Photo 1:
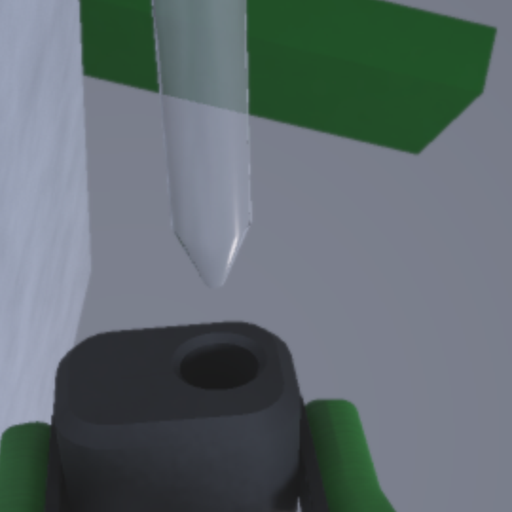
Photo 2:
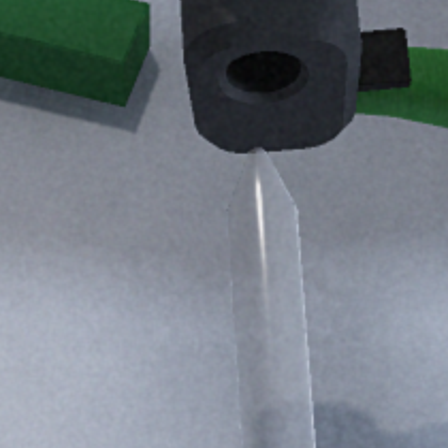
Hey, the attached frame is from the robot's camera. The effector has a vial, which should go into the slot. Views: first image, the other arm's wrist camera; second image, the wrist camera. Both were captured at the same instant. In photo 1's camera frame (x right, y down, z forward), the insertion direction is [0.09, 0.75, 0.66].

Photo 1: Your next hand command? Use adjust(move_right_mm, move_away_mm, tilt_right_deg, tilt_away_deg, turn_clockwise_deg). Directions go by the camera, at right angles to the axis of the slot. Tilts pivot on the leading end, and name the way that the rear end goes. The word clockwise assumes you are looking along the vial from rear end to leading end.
adjust(0.2, -1.7, 1, 0, 0)
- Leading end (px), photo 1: [214, 282]
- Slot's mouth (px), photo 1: [218, 360]
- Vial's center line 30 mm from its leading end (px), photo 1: [200, 40]
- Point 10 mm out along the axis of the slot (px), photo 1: [216, 296]
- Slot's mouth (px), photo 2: [263, 78]
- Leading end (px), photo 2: [257, 152]
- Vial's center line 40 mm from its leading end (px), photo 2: [277, 437]
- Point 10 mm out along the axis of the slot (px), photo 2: [269, 145]
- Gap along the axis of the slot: 11 mm
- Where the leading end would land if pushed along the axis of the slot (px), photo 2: [251, 79]
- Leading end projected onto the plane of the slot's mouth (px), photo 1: [217, 352]
